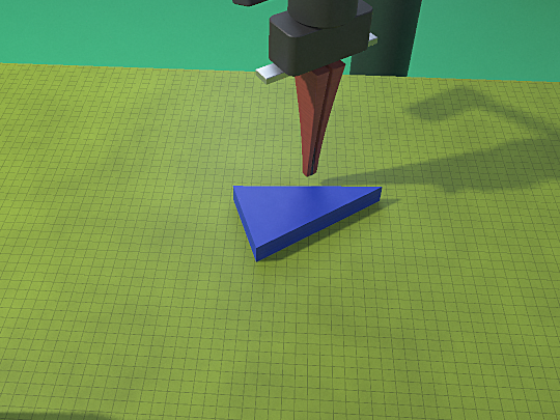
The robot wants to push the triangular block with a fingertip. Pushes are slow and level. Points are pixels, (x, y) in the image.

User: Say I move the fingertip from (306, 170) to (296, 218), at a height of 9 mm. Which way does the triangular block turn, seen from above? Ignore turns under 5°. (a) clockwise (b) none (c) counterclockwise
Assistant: a
